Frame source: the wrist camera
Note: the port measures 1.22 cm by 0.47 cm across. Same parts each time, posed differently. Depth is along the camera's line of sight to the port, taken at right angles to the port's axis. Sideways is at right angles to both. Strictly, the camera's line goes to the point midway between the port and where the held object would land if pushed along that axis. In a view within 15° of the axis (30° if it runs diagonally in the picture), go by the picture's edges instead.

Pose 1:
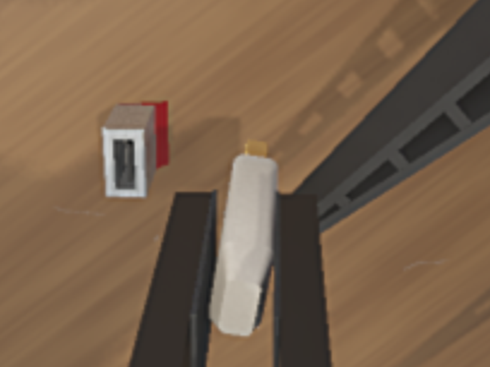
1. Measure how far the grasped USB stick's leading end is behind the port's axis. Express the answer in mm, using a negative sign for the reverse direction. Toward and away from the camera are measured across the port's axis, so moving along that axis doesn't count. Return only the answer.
-8
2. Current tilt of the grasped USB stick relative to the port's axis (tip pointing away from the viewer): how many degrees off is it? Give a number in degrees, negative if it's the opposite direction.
0
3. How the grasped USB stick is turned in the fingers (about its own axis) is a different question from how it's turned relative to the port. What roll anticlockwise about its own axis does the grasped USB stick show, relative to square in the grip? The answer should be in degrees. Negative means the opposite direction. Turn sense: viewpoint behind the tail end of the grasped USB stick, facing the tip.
-9
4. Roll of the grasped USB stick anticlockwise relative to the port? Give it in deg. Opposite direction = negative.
-9
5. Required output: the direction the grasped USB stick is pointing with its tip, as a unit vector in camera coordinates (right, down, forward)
[0.01, -0.33, 0.94]

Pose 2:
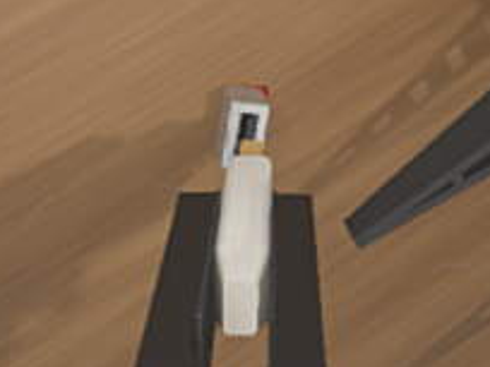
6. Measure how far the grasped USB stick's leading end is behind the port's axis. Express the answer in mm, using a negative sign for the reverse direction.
+1
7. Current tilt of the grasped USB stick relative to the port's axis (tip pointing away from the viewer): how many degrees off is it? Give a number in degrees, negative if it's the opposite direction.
-1
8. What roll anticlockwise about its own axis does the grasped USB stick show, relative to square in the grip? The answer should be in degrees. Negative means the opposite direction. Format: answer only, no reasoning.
0
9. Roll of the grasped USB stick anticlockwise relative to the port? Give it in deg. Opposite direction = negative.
+9
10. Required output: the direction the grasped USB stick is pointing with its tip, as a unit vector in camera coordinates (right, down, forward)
[0.00, -0.33, 0.94]

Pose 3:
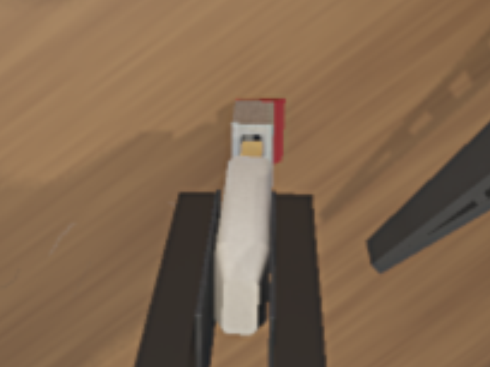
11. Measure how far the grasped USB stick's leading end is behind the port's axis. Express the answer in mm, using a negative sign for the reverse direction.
0
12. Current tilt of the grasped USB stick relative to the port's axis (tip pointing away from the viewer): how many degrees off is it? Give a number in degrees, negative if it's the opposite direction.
0
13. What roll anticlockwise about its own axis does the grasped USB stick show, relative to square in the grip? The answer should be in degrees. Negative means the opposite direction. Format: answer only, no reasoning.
-1
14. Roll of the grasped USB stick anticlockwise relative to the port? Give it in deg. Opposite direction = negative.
0
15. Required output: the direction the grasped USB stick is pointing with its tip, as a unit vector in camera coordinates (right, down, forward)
[0.00, -0.32, 0.95]

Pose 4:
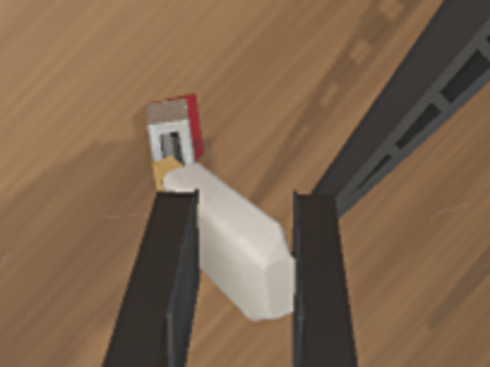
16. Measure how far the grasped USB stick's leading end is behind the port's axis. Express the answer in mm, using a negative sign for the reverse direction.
+1
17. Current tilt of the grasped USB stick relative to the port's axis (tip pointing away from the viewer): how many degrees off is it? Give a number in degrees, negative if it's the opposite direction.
+4
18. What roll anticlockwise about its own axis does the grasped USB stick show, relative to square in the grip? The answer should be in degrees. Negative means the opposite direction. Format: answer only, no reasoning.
+9
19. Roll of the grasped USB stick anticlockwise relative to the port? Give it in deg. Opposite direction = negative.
+1
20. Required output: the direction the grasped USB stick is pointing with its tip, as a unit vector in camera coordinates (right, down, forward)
[-0.49, -0.20, 0.85]

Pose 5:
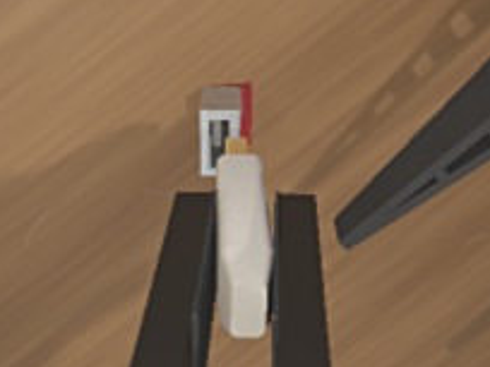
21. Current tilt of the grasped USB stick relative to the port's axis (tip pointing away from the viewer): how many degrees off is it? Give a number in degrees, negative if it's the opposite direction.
-1
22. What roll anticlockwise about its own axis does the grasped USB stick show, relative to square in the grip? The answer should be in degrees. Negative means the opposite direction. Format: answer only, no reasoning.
-2
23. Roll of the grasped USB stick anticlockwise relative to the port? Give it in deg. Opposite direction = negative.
-2
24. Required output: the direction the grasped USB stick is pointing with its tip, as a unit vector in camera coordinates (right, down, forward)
[-0.09, -0.36, 0.93]

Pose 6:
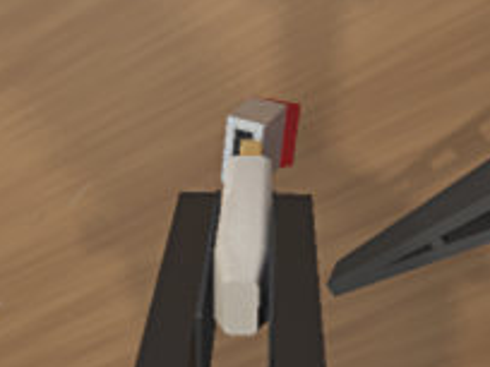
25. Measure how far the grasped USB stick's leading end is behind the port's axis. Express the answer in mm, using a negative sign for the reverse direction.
-3
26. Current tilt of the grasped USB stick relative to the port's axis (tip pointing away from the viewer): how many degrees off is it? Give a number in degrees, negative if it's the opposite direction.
+12
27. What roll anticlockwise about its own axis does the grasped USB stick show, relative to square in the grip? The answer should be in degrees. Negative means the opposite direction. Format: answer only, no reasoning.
0
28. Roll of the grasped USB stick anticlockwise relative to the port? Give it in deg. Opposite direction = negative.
+5
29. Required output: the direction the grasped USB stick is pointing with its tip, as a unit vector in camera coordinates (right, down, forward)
[0.00, -0.33, 0.94]

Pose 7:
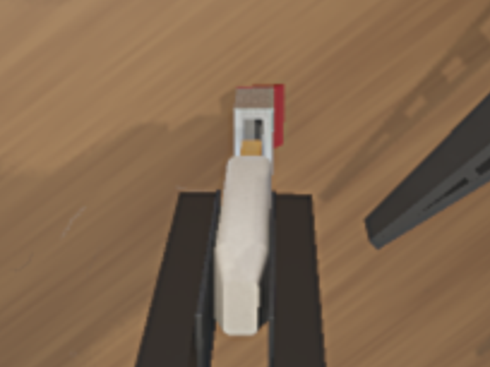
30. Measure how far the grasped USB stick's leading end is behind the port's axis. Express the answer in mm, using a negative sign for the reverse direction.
0
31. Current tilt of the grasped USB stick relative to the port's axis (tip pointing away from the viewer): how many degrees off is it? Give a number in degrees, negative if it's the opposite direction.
0
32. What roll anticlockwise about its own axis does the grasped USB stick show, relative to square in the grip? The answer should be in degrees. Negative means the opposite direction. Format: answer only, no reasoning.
0
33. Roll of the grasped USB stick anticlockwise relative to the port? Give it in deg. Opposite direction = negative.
0
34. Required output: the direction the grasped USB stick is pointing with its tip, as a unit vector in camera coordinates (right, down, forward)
[0.00, -0.33, 0.94]
